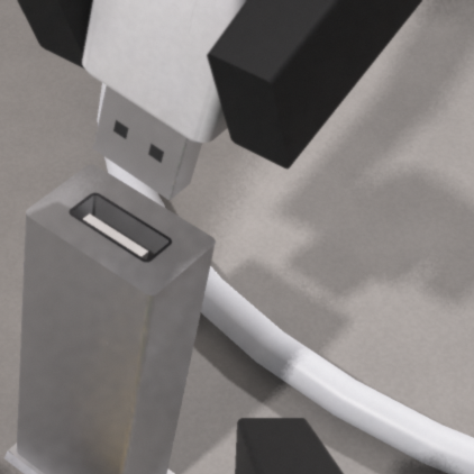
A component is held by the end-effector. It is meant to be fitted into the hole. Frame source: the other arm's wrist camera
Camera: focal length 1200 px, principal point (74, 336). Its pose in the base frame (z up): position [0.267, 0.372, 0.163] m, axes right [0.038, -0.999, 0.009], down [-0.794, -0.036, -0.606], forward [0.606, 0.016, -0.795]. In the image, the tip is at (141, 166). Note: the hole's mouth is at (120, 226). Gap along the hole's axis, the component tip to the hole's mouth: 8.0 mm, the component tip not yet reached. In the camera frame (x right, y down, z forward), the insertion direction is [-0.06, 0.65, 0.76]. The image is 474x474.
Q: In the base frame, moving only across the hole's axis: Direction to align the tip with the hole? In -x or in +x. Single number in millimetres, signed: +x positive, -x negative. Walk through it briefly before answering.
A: Move right ≈ -1.6 mm, along [-0.08, -1.00, -0.04]
Move away from the camera ≈ -2.6 mm, along [0.99, -0.08, -0.06]
x: -1.6 × -0.08 + -2.6 × 0.99 = -2.4 mm
So: -2.4
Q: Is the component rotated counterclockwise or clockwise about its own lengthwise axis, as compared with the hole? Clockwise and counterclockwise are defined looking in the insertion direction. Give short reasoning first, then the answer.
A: Across its tip, its midline runs from (103, 141) to (180, 192)
Matched to the hole, that would run from (104, 140) to (179, 193)
So it's rolled about 2° counterclockwise
So: Counterclockwise
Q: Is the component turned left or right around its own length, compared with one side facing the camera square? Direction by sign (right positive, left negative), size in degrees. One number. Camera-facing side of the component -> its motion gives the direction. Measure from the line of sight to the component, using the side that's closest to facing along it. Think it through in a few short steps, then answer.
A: Across its tip, its midline runs from (103, 141) to (180, 192)
Square to the camera, that would run from (93, 154) to (189, 178)
So it's rolled about 28° left
So: -28
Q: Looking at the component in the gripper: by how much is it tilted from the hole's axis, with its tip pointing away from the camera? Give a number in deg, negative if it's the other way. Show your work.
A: If it were straight, the component would be seen about 49° from end-on
It's seen about 46° from end-on
Its back end leans 49 - 46 = 3° towards the camera, so its tip points away from the camera
So: 3
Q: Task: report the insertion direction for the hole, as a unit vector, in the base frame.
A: [-0.06, 0.05, -1.00]
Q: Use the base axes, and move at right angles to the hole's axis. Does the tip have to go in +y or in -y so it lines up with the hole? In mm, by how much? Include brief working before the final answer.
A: Move right ≈ -1.6 mm, along [-0.08, -1.00, -0.04]
Move away from the camera ≈ -2.6 mm, along [0.99, -0.08, -0.06]
y: -1.6 × -1.0 + -2.6 × -0.08 = 1.8 mm
So: 1.8 mm +y
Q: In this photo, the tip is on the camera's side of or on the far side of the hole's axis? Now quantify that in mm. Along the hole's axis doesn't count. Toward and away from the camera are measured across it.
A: 2.6 mm to the far side
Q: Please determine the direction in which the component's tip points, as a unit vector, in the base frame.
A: [0.00, 0.13, -0.99]
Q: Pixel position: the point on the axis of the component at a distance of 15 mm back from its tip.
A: (165, 71)
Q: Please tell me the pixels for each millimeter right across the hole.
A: 8.0
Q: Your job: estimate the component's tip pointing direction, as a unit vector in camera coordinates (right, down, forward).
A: [-0.13, 0.60, 0.79]
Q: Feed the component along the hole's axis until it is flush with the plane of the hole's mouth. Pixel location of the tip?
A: (134, 214)
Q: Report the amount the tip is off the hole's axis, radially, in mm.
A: 3.1
